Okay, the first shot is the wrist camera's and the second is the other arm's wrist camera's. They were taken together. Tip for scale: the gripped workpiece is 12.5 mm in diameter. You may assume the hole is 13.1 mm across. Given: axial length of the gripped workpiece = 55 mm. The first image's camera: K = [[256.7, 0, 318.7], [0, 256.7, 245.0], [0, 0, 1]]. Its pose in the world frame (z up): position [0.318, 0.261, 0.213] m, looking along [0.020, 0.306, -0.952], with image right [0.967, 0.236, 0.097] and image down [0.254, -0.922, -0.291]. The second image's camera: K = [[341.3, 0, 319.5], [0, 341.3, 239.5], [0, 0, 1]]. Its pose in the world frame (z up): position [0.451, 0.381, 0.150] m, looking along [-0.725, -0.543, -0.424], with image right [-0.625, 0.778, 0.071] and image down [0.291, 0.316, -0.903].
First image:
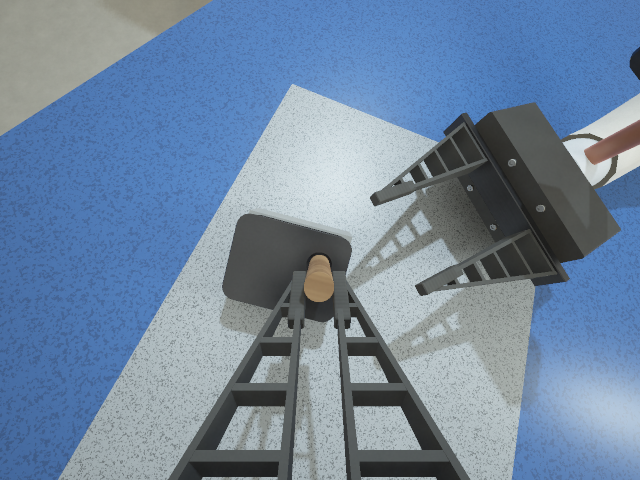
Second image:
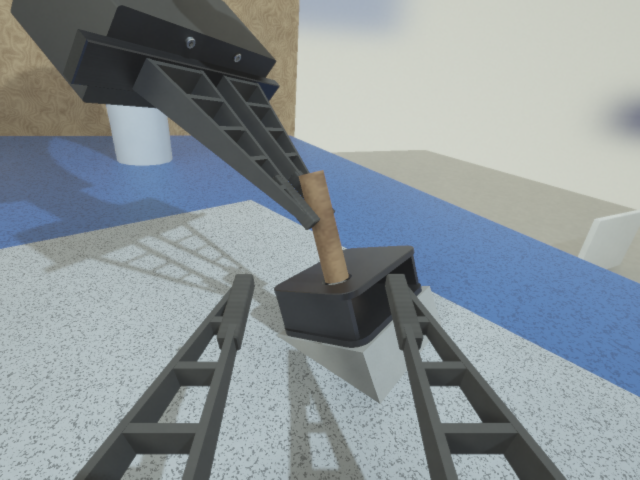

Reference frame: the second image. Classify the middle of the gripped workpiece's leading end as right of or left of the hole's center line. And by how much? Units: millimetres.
0 mm
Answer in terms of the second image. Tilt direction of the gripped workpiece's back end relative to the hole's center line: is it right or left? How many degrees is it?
0°
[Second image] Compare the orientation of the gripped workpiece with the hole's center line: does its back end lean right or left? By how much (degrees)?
0°
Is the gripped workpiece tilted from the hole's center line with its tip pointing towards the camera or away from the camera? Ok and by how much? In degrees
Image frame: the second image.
0°
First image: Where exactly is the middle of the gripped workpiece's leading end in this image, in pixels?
(319, 264)
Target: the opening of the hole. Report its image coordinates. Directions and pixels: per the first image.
(319, 265)
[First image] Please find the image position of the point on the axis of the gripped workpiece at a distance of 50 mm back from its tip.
(319, 284)
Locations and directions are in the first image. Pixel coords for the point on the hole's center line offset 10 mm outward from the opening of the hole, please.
(319, 267)
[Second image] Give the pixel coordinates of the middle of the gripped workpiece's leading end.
(336, 278)
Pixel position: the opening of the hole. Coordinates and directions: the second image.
(336, 278)
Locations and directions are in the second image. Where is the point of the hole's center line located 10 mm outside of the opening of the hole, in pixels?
(332, 260)
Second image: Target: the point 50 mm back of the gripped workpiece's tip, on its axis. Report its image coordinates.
(313, 183)
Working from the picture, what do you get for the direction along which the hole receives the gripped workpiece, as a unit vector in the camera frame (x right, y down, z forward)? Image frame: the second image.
[0.23, 0.95, 0.18]
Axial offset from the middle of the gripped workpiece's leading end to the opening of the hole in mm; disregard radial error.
0 mm
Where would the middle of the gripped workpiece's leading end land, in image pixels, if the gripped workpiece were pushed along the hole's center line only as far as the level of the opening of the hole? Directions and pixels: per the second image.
(336, 279)
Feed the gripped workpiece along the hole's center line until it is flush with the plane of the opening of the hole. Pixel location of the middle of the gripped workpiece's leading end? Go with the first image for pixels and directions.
(319, 264)
